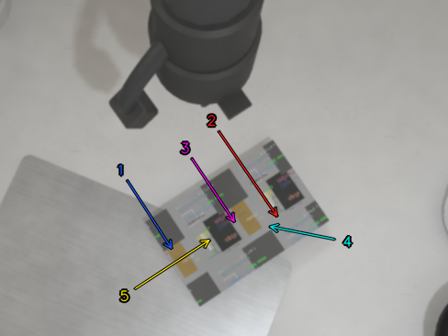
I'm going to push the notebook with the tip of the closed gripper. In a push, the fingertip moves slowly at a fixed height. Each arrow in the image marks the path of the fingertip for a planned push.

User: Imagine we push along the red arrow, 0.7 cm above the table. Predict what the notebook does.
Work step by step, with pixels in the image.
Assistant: The push goes from [218, 131] to [276, 215].
In the image, it goes mostly down.
The center of mass is at [236, 222].
The push's line passes right of the center of mass.
Pushing down, right of the center of mass, turns it clockwise.
Answer: It slides, and turns clockwise by about 35° (seen from above).
